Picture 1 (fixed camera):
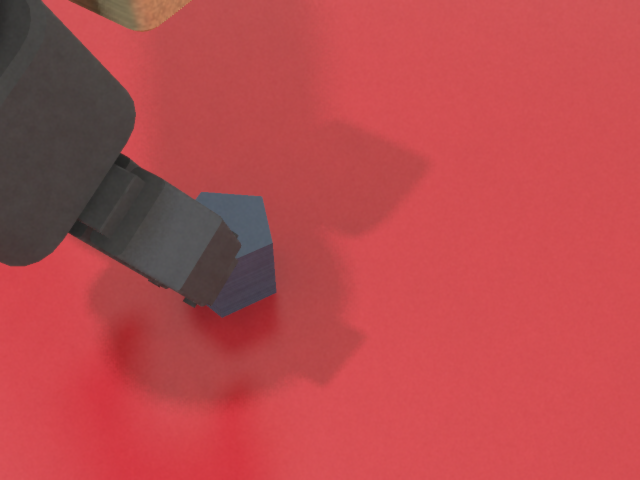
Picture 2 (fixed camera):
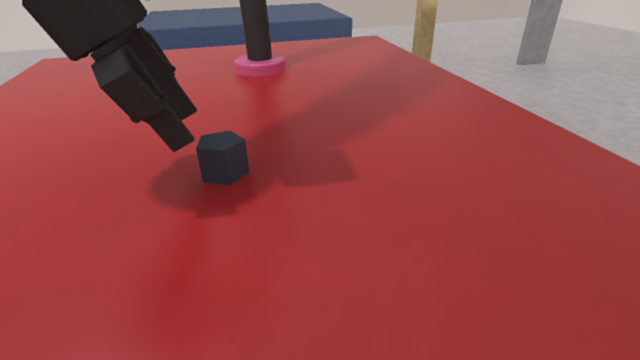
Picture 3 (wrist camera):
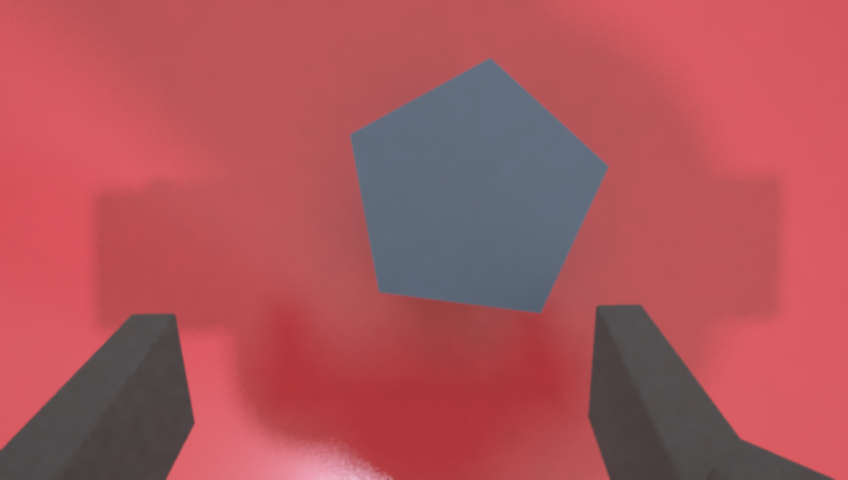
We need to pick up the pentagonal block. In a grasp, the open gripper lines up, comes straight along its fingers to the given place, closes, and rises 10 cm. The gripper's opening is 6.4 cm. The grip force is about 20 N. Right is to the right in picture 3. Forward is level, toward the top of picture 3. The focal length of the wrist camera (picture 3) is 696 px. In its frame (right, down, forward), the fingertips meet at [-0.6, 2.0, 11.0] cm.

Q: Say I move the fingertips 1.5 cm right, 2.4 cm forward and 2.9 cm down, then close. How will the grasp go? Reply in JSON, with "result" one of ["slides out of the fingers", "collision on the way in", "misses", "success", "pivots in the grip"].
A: {"result": "success"}

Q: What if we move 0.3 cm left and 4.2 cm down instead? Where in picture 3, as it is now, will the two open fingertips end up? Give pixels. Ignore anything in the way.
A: [242, 345] and [535, 339]

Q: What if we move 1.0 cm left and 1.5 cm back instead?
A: [123, 469] and [531, 463]
